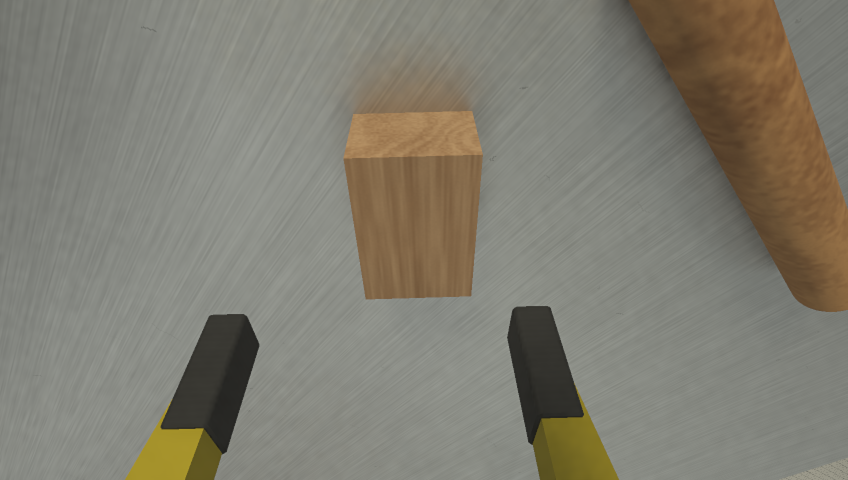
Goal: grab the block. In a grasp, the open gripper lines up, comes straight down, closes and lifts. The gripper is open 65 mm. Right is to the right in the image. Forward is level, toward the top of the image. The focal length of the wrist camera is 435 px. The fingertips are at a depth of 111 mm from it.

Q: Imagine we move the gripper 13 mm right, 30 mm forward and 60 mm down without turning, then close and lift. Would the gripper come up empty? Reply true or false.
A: true
